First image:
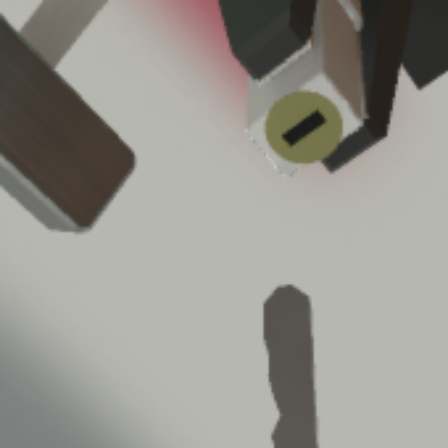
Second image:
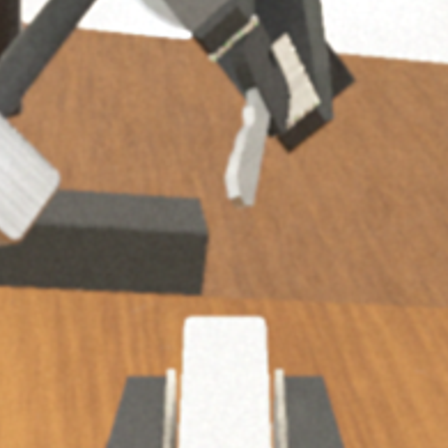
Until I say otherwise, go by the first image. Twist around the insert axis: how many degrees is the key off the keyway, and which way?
27°, clockwise
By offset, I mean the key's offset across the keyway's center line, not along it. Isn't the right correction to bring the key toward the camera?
Yes
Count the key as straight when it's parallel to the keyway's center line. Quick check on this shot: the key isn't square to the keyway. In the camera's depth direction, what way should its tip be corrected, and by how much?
Away from the camera, 8°
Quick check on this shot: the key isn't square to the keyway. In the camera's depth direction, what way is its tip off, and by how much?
Toward the camera, 8°
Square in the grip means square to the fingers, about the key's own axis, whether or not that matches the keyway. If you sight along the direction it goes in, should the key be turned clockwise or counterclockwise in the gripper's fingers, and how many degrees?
Clockwise, 12 degrees
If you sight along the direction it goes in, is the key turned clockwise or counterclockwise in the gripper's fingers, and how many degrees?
Counterclockwise, 12 degrees
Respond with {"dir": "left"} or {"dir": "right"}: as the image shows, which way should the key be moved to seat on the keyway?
{"dir": "right"}
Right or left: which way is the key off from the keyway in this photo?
It's off to the left.
